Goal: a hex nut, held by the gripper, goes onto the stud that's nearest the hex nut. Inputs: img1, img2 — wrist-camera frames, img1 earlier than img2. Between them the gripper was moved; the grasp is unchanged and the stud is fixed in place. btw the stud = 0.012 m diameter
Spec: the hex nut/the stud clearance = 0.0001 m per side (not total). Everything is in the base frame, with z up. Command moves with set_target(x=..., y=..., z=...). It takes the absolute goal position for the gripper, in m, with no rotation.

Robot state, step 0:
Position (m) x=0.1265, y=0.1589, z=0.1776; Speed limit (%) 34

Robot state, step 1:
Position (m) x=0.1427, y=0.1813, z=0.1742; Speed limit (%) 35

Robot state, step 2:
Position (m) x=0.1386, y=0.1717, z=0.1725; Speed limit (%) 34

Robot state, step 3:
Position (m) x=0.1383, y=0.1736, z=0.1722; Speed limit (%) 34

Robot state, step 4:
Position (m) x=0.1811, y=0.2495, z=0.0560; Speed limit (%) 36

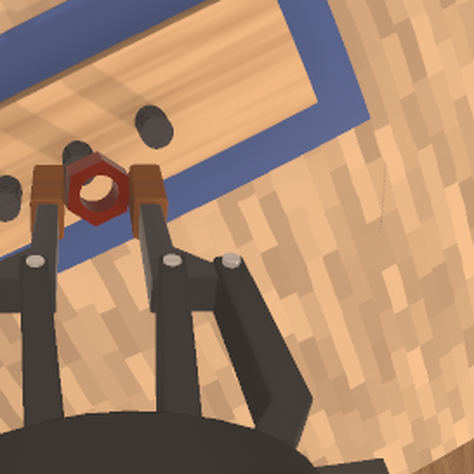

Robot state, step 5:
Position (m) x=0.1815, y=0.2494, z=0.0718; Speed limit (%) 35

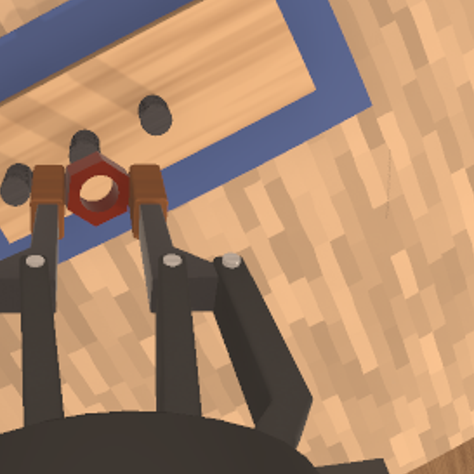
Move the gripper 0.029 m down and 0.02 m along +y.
set_target(x=0.1815, y=0.2694, z=0.0428)

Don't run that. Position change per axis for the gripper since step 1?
x=0.0388, y=0.0681, z=-0.1024

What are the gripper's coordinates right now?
x=0.1815, y=0.2494, z=0.0718

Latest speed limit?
35%
